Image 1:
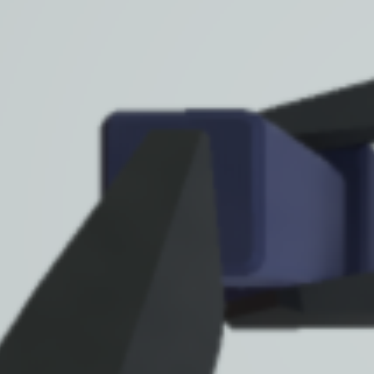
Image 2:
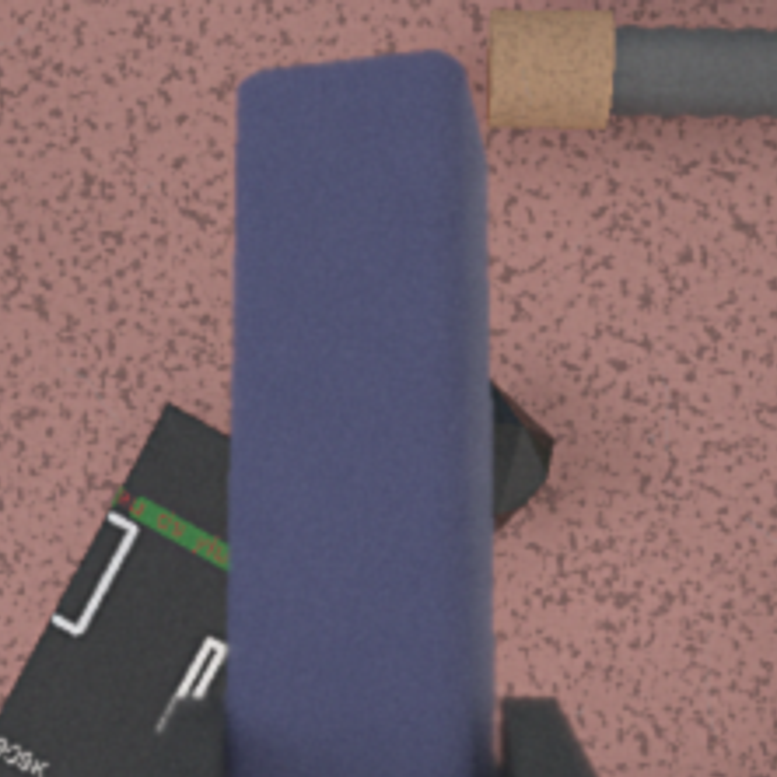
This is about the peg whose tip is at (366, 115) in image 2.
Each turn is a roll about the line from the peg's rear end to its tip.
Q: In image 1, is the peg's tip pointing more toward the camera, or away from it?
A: Toward
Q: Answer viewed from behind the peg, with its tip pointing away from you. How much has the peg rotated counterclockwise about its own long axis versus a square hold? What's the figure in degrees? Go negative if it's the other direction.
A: 11.1
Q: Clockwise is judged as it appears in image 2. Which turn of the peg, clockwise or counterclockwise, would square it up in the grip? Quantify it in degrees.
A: Clockwise, 11.1 degrees
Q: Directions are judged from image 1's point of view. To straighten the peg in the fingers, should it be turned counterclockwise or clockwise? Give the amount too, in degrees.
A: Counterclockwise, 11.1 degrees
